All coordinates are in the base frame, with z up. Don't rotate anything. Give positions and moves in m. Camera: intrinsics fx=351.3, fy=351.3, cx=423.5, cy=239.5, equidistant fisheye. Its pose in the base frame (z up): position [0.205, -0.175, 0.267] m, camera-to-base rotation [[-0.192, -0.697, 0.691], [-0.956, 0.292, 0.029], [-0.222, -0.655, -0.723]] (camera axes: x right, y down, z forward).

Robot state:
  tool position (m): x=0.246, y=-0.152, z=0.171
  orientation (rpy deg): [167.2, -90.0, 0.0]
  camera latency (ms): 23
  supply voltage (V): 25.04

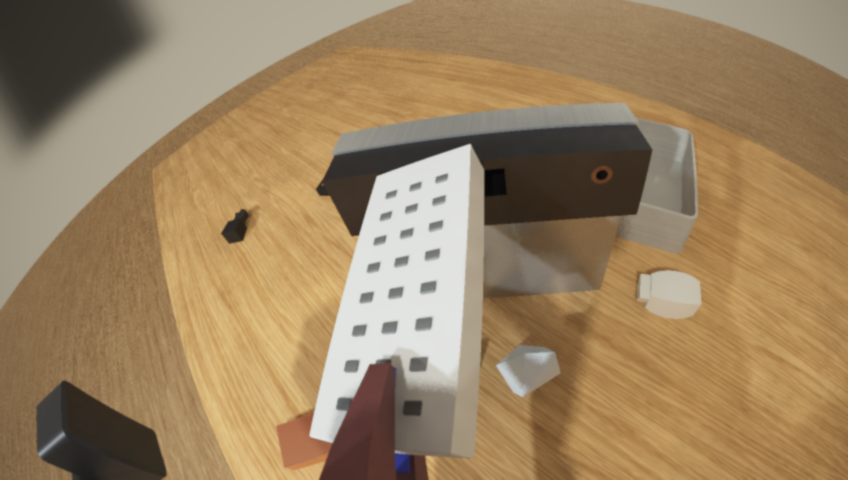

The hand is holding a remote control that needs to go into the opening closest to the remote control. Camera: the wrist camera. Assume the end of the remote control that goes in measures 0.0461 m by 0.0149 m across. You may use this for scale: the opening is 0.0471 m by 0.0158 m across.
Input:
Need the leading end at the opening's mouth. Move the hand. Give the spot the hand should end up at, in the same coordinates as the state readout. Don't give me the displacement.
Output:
x=0.244, y=-0.162, z=0.160
